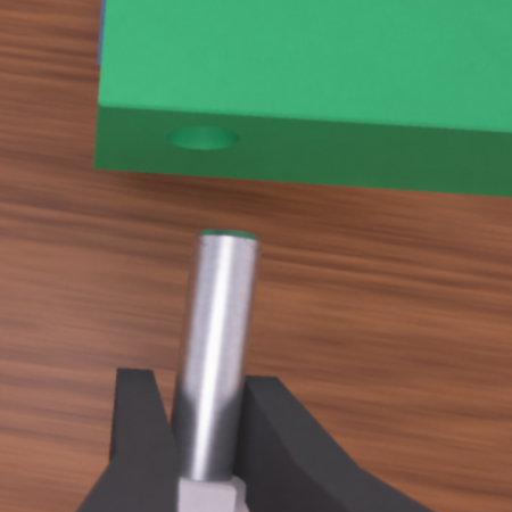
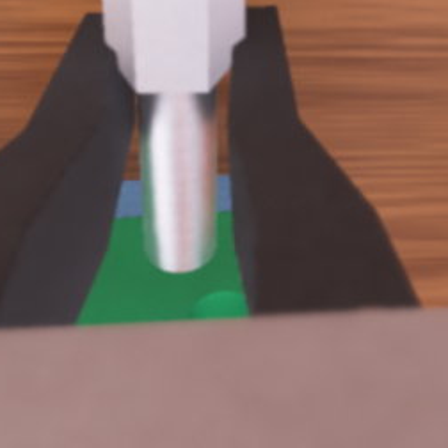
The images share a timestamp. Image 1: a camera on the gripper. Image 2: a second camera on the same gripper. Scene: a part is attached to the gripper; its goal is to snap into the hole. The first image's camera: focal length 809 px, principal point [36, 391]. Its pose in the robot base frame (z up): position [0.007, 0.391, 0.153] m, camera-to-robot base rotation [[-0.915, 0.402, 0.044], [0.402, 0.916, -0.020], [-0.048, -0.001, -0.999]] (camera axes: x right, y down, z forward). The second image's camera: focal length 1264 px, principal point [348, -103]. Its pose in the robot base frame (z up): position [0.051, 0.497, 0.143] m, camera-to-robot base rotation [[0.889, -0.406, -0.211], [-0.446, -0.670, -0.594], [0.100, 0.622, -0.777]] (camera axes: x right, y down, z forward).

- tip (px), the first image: [228, 233]
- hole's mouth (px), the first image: [202, 138]
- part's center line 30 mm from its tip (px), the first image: [200, 452]
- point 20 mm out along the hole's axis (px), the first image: [190, 291]
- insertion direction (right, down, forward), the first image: [0.08, -1.00, 0.00]
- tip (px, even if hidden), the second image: [181, 248]
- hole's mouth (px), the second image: [223, 322]
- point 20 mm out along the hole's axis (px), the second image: [218, 228]
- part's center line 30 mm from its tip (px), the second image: [176, 74]
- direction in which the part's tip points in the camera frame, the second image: [-0.06, 0.82, 0.56]
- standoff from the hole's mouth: 11.3 mm
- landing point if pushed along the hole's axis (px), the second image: [185, 299]
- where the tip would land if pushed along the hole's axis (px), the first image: [235, 149]
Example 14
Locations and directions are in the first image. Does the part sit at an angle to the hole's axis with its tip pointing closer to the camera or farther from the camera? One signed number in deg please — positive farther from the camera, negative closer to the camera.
-4
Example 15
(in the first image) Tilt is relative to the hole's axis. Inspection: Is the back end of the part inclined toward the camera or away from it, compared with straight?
The back end is inclined 4° away from the camera.
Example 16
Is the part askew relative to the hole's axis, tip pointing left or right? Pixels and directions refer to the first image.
right
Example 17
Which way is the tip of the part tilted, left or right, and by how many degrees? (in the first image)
Right, 2 degrees
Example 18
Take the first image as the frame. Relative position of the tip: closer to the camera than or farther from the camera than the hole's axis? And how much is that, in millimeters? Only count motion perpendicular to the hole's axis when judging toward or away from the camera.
farther, 4.5 mm
